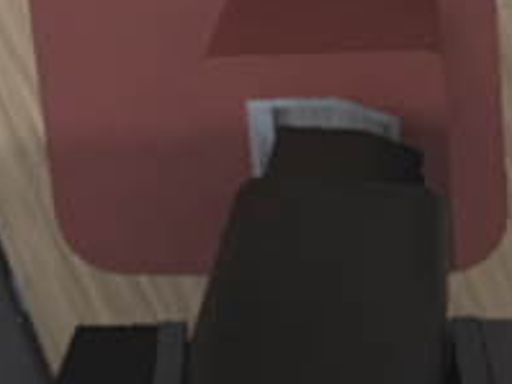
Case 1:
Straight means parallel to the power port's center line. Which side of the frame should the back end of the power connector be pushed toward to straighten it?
Right
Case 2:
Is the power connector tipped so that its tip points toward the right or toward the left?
Its tip points toward the right.
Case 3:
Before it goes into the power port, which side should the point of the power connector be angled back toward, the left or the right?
It should be angled back toward the left.
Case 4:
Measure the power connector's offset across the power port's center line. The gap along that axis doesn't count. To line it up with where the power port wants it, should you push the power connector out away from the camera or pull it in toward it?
Push out
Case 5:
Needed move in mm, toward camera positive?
-3.7 mm
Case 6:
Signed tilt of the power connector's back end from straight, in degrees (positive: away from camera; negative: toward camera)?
+4°
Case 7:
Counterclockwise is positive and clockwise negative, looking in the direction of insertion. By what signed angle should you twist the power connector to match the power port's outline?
+3°
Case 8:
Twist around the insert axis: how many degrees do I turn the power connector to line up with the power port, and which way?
3°, counterclockwise
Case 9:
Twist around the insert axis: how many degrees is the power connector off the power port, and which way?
3°, clockwise
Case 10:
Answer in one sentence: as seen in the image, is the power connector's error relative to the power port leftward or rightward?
Its error is rightward.
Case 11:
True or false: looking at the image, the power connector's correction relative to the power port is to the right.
False
